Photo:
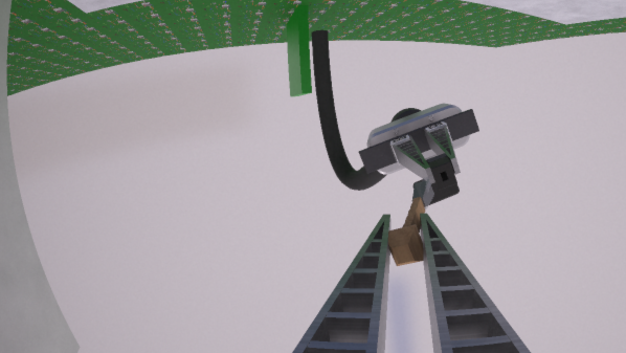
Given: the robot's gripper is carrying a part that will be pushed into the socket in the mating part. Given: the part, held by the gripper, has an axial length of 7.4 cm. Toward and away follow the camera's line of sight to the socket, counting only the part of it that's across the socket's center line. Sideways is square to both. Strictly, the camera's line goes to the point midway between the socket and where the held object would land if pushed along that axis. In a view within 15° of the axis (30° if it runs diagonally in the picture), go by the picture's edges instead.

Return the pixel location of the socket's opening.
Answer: (444, 176)
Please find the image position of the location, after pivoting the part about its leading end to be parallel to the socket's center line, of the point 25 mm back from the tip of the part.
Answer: (431, 196)
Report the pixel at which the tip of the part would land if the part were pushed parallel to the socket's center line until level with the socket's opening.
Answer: (426, 179)
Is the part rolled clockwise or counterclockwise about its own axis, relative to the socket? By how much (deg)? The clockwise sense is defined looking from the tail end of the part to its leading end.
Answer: Hard to tell from this view: somewhere between 9 degrees clockwise and 23 degrees counterclockwise. A closer look or another angle would help.
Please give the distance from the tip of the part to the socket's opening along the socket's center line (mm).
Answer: 3.6
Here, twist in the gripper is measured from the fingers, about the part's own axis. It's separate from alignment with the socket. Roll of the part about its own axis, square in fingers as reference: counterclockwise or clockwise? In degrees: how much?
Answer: Hard to tell from this view: somewhere between 1 degree counterclockwise and 33 degrees counterclockwise. I'd look again from closer, or from another side.
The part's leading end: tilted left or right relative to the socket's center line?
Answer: Right
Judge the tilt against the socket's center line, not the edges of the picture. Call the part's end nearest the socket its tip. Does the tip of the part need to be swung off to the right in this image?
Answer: No.
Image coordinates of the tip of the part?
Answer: (427, 181)
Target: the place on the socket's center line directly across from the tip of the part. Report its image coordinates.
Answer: (445, 178)
